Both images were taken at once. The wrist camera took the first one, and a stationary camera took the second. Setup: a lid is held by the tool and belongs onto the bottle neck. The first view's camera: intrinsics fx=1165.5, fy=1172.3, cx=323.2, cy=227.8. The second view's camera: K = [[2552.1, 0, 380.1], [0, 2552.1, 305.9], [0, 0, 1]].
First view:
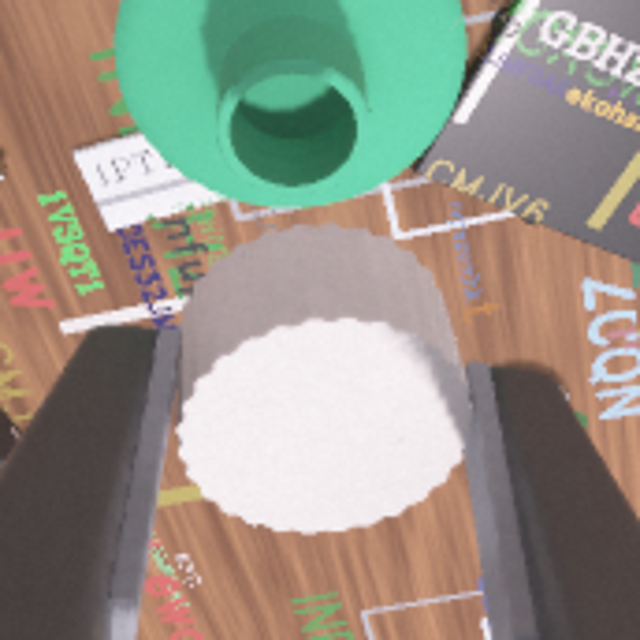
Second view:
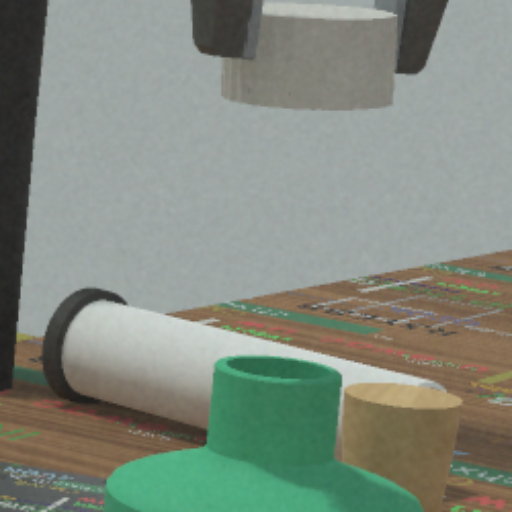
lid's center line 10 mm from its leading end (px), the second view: (309, 35)
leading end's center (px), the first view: (313, 334)
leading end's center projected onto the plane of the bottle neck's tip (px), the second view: (279, 370)
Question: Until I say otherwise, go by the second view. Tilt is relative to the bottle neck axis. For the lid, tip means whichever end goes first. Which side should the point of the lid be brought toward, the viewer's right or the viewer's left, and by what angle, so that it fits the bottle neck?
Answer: The viewer's left, 3°
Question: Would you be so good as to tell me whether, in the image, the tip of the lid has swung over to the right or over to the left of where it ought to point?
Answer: It has swung 3° over to the right.
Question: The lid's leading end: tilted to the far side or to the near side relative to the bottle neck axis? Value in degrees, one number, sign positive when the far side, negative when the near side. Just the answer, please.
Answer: +2
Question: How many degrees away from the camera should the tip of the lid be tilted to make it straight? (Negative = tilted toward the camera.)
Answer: -2°
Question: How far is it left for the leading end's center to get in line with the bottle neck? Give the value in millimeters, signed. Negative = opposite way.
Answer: 0
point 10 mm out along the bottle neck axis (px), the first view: (294, 171)
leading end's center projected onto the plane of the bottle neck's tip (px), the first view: (303, 122)
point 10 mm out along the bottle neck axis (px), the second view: (284, 306)
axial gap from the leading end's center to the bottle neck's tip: 43 mm
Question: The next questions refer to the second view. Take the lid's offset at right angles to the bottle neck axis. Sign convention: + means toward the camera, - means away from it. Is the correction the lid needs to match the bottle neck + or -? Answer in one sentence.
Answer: The correction is -.
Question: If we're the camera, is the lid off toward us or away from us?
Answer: toward us
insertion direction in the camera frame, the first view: [-0.04, -0.56, 0.83]
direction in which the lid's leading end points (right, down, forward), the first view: [-0.10, -0.58, 0.81]
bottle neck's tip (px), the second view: (278, 368)
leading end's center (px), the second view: (307, 99)
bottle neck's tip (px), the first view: (293, 132)
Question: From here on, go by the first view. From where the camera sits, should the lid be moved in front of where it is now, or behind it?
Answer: behind
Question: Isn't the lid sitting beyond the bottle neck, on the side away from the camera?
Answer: No
